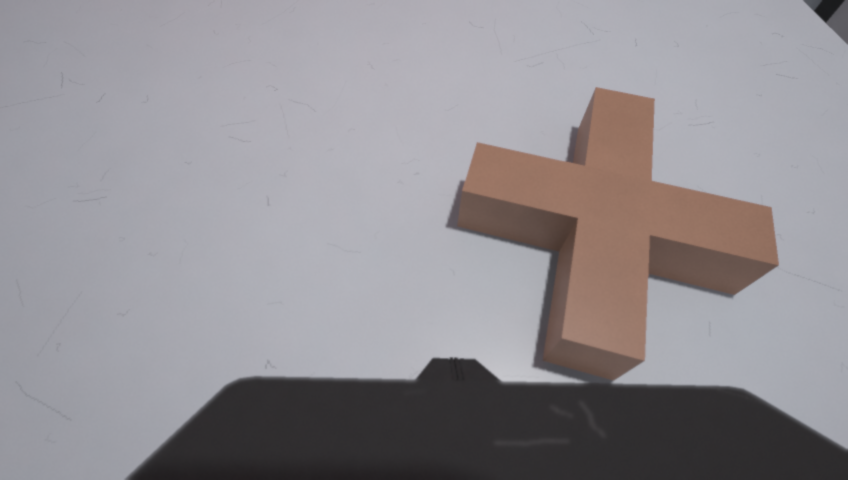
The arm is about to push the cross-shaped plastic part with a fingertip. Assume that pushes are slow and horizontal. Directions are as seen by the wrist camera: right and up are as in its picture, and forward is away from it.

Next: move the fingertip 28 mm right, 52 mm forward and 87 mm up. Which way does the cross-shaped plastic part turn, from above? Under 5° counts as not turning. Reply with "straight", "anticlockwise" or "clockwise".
clockwise

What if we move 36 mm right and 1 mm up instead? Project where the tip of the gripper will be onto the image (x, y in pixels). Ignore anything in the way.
[571, 363]

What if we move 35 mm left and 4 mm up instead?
[338, 352]
